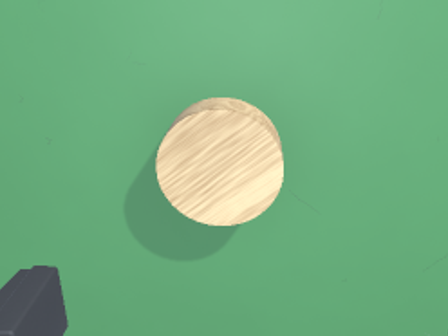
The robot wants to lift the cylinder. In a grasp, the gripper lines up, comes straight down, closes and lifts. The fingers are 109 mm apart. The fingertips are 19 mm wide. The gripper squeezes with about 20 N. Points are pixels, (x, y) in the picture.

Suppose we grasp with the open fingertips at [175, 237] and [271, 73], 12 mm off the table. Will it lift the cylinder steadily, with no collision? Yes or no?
Yes
